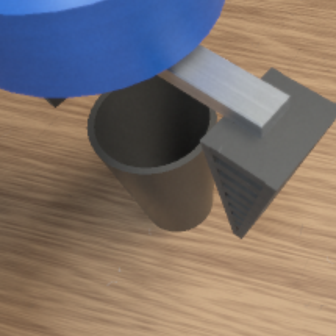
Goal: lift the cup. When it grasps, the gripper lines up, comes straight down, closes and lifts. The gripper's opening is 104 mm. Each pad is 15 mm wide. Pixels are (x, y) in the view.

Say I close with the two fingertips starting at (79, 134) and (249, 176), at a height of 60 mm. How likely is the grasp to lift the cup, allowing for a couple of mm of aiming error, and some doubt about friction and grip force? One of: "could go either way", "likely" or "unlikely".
likely
